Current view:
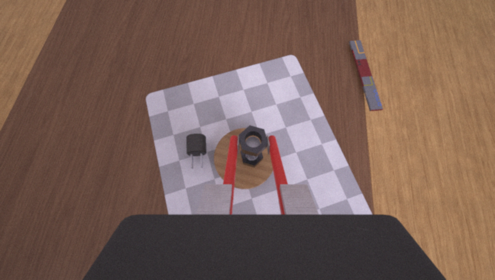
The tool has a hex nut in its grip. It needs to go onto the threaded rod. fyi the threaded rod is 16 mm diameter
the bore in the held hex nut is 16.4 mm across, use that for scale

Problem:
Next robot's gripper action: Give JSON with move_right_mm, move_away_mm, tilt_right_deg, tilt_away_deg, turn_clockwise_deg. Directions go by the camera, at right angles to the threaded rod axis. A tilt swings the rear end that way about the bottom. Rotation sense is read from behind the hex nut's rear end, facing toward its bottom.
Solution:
{"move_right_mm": 0.1, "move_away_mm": 0.0, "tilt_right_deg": 0, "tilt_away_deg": 0, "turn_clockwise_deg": 0}
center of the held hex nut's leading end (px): [252, 143]
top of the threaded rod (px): [252, 143]
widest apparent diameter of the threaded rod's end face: 14 px
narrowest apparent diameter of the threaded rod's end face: 13 px
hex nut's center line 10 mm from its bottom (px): [253, 140]
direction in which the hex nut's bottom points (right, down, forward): [-0.01, 0.31, 0.95]
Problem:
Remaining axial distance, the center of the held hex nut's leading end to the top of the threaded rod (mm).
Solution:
Can't tell exactly from this far: roughly 0 to 15 mm. A closer look would help.
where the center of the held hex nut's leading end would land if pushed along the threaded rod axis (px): [252, 143]
